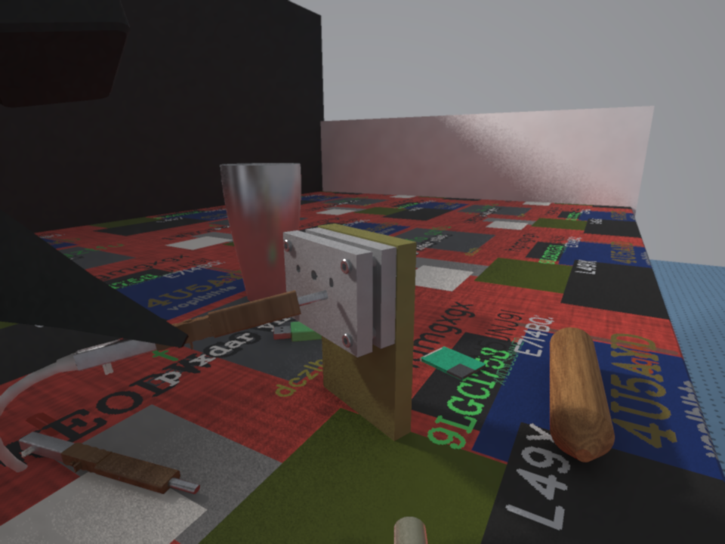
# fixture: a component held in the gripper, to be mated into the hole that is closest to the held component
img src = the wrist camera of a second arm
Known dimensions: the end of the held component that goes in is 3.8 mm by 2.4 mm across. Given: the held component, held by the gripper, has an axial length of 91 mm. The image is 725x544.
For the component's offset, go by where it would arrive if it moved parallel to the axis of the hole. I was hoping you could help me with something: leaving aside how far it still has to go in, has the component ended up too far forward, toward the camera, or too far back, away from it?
back

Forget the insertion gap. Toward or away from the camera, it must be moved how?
Toward the camera

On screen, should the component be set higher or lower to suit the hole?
higher

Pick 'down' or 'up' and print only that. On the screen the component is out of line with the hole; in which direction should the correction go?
up

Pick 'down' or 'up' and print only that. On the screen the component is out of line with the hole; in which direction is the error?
down

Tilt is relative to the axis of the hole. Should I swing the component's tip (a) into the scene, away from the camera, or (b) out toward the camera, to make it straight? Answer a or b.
a
